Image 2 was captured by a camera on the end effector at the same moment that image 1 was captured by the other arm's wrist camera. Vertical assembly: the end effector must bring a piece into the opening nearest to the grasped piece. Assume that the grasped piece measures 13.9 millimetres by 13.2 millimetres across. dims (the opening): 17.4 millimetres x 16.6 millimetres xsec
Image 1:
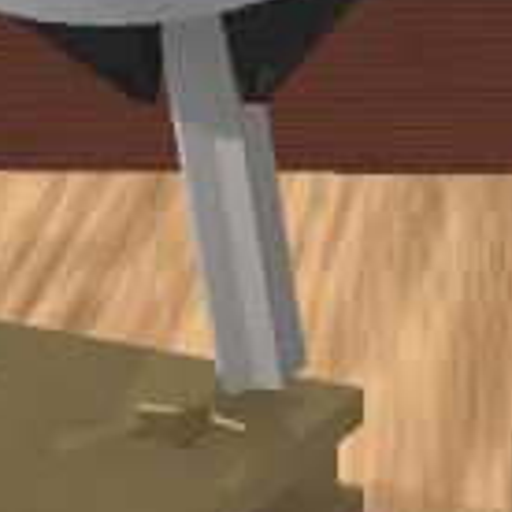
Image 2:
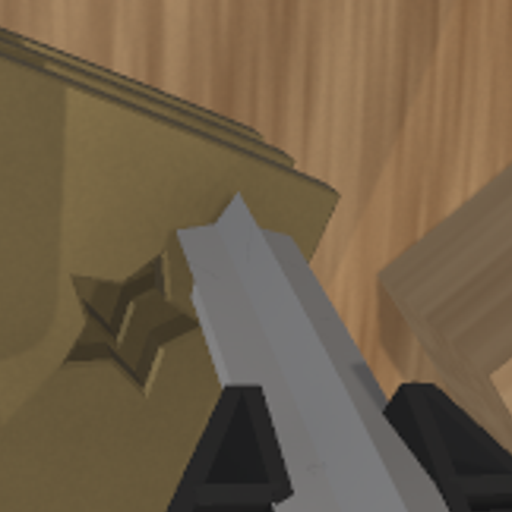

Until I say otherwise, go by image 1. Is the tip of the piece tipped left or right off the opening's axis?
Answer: right
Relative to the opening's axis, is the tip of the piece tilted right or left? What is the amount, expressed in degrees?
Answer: 8° right
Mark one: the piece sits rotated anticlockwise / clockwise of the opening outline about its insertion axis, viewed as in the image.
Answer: anticlockwise
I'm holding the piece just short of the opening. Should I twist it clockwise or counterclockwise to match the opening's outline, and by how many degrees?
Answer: Clockwise, 20 degrees.
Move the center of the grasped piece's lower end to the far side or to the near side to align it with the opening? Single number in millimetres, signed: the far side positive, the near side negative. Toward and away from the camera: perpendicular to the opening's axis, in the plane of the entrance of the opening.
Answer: -9
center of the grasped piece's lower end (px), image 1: x=260, y=376
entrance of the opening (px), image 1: x=179, y=422
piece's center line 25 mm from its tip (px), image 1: x=234, y=220
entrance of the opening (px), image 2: x=131, y=324
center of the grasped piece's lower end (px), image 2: x=231, y=251
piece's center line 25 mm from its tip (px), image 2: x=270, y=333
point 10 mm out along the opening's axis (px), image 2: x=150, y=356
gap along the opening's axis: 4 mm
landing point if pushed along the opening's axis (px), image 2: x=223, y=242
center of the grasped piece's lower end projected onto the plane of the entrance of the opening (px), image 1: x=260, y=398
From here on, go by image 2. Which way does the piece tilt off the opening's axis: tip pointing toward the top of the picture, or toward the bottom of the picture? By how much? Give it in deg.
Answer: 1° up
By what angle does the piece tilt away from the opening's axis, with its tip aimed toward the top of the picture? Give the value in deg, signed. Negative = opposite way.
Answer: +1
